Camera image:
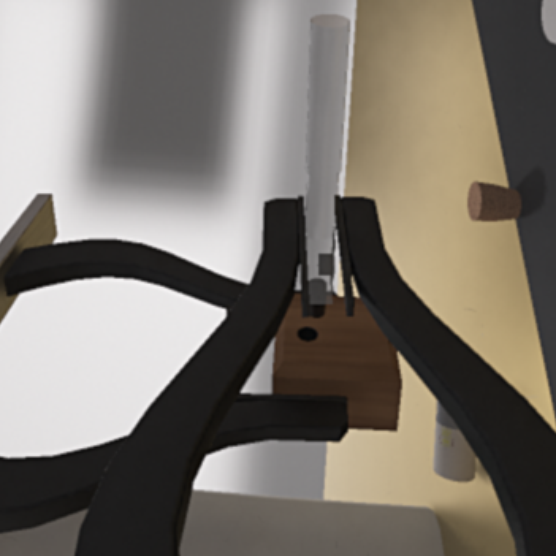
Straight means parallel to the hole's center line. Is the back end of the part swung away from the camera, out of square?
No

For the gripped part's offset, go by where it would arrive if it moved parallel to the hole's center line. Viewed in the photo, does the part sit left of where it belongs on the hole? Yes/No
No

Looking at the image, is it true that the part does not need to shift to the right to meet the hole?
Yes

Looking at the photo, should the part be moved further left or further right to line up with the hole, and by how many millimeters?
Further left, 1.9 mm

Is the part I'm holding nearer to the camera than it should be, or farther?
It's nearer than it should be.
